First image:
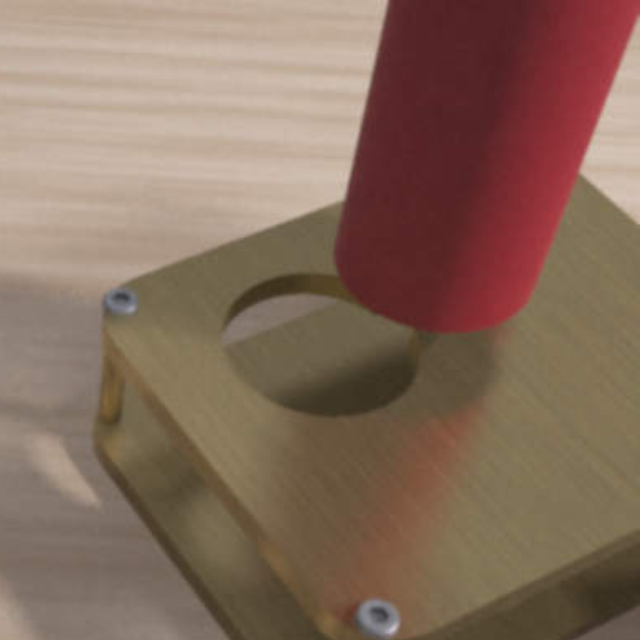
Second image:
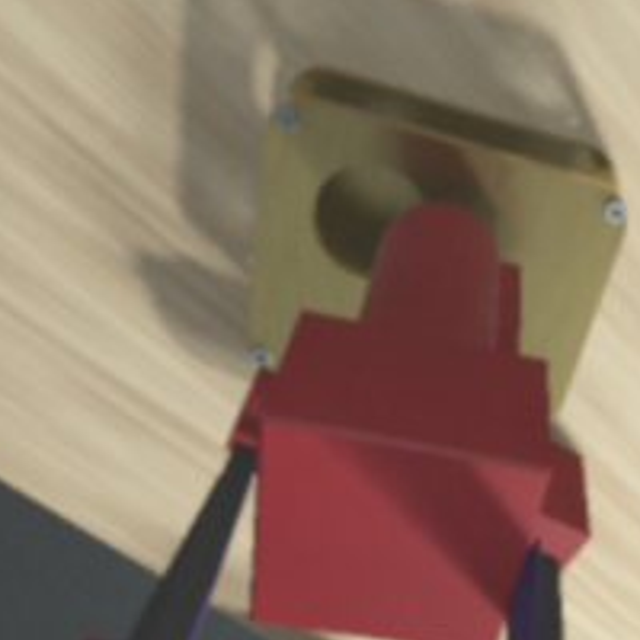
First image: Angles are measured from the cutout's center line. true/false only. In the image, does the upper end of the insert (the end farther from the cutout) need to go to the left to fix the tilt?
false

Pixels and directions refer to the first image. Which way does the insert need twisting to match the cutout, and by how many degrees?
Clockwise, 3°

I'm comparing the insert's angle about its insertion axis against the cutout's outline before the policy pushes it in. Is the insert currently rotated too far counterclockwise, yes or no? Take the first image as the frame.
Yes.

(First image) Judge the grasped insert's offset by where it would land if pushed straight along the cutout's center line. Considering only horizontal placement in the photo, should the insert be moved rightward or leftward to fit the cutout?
It should be moved leftward.

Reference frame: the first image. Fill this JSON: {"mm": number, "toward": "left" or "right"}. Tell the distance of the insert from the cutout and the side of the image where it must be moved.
{"mm": 15, "toward": "left"}

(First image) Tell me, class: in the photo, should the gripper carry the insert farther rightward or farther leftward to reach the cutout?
It should carry it farther leftward.

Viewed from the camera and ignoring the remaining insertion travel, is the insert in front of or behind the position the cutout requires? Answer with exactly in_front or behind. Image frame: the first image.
behind
